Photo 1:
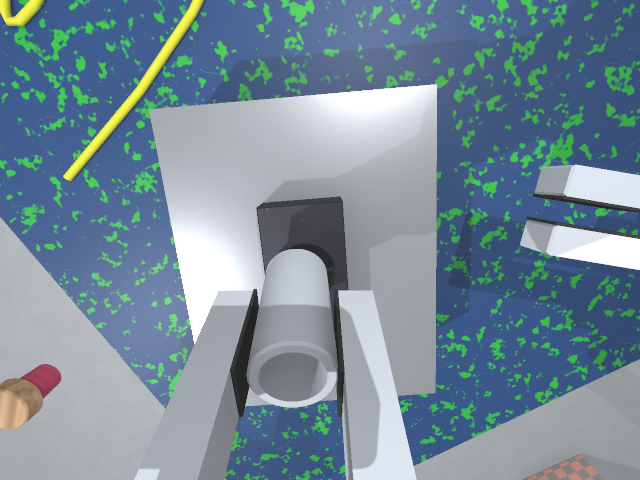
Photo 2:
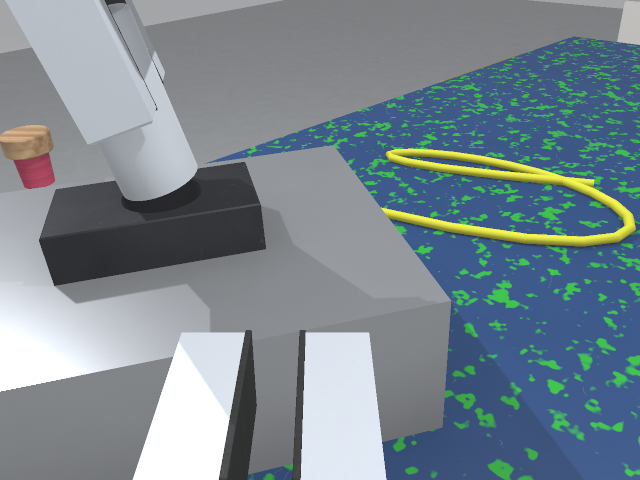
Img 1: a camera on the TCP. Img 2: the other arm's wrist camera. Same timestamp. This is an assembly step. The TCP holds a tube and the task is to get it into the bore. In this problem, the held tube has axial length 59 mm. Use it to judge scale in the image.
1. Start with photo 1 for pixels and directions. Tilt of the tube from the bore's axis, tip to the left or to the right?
left
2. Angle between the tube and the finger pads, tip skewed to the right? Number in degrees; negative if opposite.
-3
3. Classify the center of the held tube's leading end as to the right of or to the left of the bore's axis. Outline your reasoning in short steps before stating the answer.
Tip at (296, 275), bore at (305, 272)
Gap along the axis ≈ 4.4 mm
Pushed straight in, it lands at (297, 272)
Its miss has a component of 8.3 px to the left
Scale that way ≈ 2.05 px/mm
Offset = 8.3 / 2.05 = 4.0 mm
=> left
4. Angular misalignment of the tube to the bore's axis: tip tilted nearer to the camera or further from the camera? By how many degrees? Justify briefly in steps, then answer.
If it were straight, the tube would be seen about 21° from end-on
It's seen about 32° from end-on
Its back end leans 32 - 21 = 11° further from the camera, so its tip points nearer to the camera
=> nearer, 11 degrees
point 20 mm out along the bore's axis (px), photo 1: (303, 288)
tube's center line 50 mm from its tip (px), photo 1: (293, 355)
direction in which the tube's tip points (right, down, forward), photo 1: [-0.05, -0.44, 0.90]
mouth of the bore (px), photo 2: (161, 194)
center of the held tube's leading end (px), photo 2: (160, 179)
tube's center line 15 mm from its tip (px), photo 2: (143, 143)
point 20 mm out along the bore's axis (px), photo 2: (151, 142)
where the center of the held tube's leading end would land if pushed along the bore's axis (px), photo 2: (162, 189)
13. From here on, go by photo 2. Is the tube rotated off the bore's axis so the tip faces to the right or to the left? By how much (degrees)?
right, 12 degrees
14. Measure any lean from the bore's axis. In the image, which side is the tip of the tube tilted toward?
Right
